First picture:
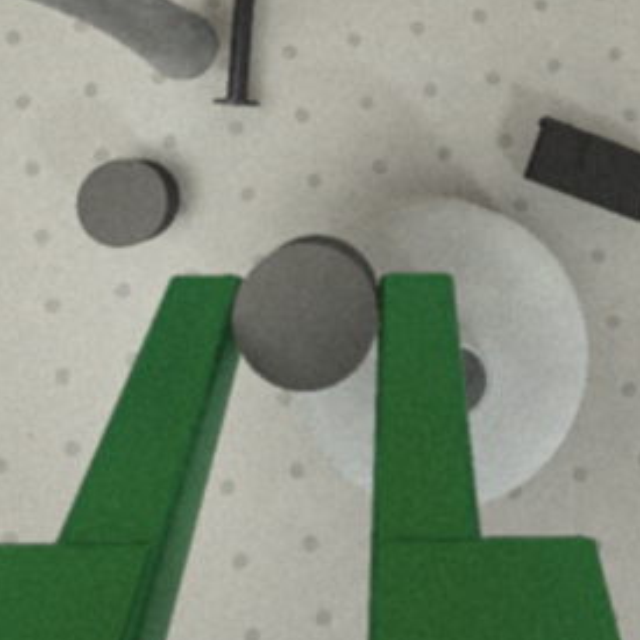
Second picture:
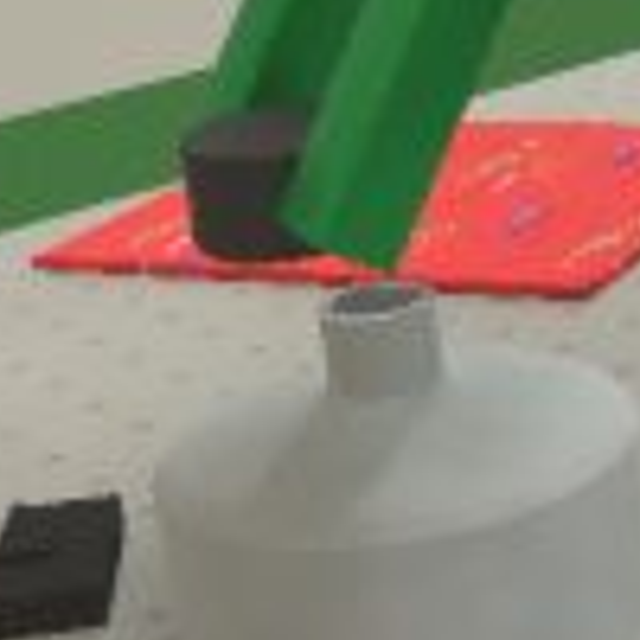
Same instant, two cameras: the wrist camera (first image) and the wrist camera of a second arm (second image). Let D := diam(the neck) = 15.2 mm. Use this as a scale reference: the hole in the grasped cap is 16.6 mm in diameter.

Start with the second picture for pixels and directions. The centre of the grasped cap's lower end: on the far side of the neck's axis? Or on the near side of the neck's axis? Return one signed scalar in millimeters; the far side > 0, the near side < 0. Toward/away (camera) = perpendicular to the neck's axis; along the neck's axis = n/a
-29.4

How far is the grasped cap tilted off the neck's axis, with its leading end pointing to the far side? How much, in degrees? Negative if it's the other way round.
3

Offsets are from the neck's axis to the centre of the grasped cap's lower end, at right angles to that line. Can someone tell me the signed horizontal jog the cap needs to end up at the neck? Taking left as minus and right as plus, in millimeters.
+9.4 mm

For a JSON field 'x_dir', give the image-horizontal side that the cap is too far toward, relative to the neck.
left
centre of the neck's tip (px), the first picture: (453, 380)
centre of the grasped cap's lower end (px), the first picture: (315, 299)
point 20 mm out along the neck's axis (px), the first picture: (470, 420)
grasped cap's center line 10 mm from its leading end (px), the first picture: (307, 313)
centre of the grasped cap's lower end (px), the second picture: (286, 233)
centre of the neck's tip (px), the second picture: (375, 299)
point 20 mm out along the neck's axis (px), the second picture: (354, 150)
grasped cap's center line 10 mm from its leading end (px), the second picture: (275, 148)
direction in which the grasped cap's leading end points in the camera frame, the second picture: [0.09, 0.94, 0.32]
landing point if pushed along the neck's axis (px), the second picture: (310, 389)
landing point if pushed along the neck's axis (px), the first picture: (322, 279)
